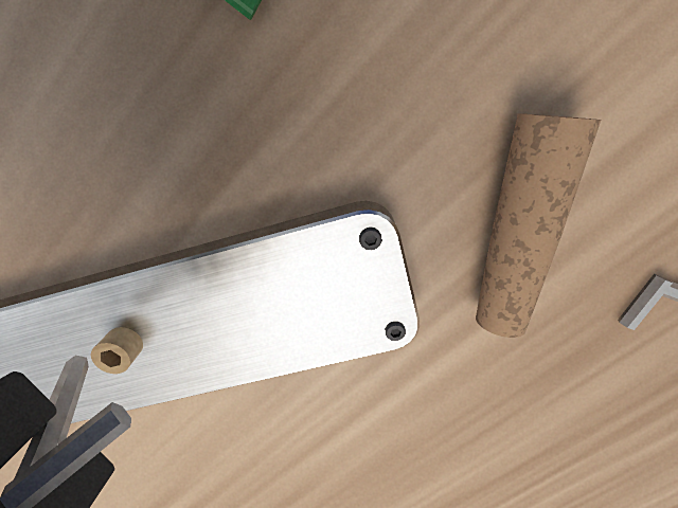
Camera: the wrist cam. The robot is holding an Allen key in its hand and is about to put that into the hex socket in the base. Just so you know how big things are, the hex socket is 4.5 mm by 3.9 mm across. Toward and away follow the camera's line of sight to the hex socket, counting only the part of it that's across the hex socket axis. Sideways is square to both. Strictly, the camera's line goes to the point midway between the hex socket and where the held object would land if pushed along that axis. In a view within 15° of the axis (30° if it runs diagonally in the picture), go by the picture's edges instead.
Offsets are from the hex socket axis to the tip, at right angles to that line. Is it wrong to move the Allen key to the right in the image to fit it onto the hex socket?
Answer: No
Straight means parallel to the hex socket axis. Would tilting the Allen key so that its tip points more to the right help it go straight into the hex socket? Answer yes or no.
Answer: yes
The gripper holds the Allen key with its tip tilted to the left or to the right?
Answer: The tip is tilted to the left.
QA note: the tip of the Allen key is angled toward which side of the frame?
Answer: Left
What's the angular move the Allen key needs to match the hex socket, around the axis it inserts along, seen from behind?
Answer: 14 degrees clockwise
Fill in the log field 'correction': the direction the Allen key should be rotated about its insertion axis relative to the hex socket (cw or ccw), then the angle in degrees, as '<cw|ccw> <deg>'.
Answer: cw 14
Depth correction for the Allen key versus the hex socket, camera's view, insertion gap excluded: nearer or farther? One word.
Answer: farther
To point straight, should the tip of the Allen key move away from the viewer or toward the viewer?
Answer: toward
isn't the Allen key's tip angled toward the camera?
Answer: no
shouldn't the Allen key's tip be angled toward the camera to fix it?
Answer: yes
